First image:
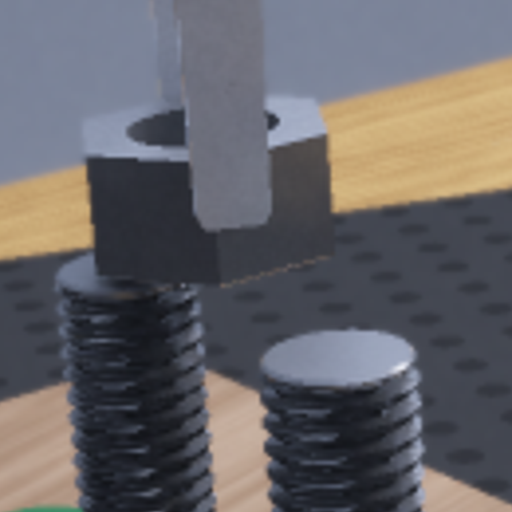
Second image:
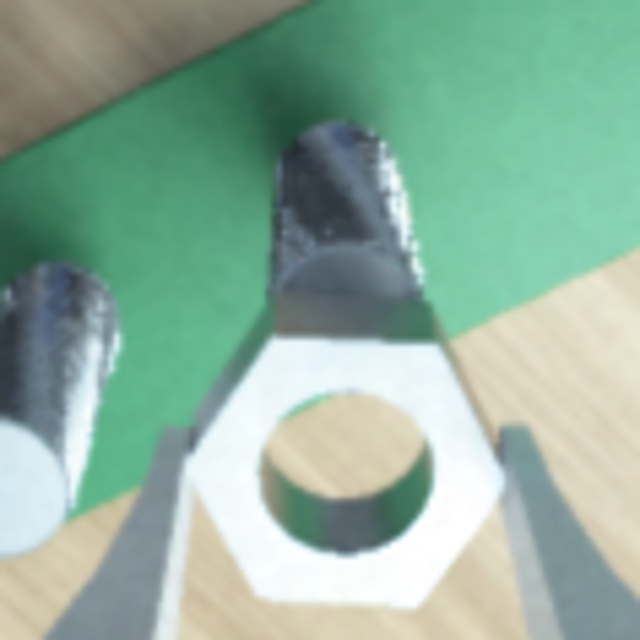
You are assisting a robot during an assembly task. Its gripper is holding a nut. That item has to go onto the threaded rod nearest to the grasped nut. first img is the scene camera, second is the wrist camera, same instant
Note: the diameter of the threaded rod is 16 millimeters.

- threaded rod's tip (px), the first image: (125, 267)
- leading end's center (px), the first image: (212, 246)
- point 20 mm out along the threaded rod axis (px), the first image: (108, 89)
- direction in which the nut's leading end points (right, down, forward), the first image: [0.08, 0.93, 0.35]
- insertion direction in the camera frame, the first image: [0.08, 0.93, 0.35]
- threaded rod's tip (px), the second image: (345, 321)
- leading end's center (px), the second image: (343, 420)
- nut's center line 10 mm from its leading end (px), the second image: (345, 459)
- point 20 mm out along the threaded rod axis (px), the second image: (350, 395)
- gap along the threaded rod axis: 1.4 mm
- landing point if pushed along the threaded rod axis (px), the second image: (343, 415)
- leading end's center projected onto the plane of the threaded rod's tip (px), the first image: (213, 258)
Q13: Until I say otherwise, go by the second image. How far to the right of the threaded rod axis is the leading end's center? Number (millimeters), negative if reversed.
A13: -0.7
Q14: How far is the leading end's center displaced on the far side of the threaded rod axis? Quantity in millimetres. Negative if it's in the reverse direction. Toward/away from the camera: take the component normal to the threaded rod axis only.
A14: 9.6
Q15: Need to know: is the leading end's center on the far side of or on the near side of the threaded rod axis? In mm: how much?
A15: 9.6 mm to the far side
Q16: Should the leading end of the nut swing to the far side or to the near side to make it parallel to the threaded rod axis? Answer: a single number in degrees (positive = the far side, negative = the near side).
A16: 0
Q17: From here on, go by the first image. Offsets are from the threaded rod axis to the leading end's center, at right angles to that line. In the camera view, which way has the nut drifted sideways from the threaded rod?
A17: To the right
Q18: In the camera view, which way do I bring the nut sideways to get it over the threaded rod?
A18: To the left
